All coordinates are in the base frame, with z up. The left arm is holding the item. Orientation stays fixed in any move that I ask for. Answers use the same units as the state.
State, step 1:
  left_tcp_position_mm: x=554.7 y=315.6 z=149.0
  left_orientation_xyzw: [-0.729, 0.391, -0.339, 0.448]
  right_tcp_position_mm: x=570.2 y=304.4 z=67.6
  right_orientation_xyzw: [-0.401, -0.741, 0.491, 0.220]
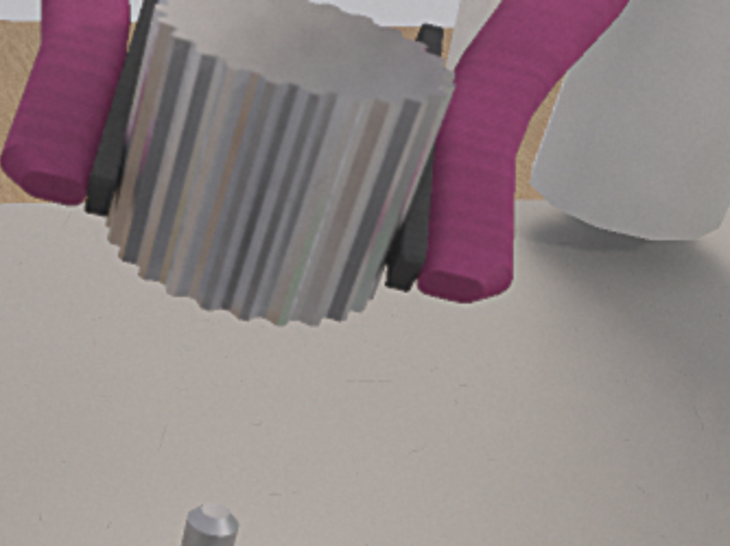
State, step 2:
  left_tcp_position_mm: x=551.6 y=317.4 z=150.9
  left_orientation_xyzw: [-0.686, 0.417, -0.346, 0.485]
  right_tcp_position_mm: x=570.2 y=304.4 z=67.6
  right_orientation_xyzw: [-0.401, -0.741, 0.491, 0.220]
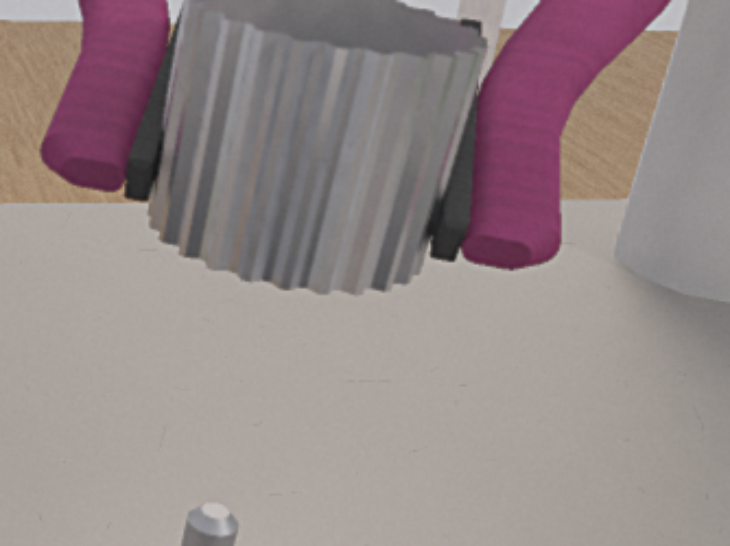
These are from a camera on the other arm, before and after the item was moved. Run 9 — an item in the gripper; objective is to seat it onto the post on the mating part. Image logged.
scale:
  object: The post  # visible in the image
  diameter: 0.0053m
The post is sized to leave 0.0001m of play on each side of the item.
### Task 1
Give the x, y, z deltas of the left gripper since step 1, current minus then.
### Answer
x=-3.1 y=1.8 z=1.9
